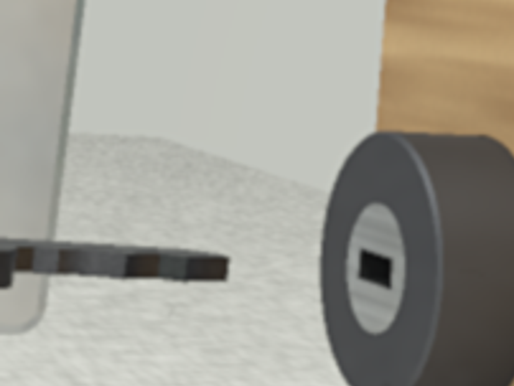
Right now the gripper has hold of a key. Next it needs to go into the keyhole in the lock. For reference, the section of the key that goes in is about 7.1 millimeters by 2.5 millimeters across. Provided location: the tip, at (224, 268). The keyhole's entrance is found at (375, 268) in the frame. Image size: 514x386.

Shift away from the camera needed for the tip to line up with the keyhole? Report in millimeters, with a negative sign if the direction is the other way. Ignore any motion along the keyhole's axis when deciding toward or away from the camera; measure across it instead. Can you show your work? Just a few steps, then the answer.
Tip at (224, 268), keyhole at (375, 268)
Gap along the axis ≈ 15.8 mm
Pushed straight in, it lands at (378, 269)
Its miss has a component of 2.9 px towards the camera
Scale that way ≈ 4.33 px/mm
Offset = 2.9 / 4.33 = 0.7 mm
Answer: 0.7
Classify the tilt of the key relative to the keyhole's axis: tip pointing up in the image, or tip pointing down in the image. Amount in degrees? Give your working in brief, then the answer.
Tip at (224, 268)
20 mm back along its center line: (9, 256)
If it were straight, that would be at (8, 266)
The difference has a component of 9.8 px up in the image
At about 11.0 px/mm, that's 9.8 / 11.0 = 0.9 mm
Its back end leans asin(0.9 / 20) = 3° that way, so its tip points down in the image
Answer: Down, 3 degrees
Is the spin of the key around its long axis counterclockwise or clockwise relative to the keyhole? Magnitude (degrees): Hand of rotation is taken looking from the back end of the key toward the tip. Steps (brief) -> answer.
Across its tip, its midline runs from (223, 280) to (226, 255)
Matched to the keyhole, that would run from (223, 280) to (226, 255)
So it's rolled about 0°
Answer: 0 degrees
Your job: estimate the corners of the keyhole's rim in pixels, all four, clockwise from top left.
(360, 247), (394, 258), (391, 290), (357, 278)
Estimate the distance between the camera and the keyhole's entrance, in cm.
24.1 cm
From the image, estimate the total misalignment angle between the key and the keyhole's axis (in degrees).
3 degrees
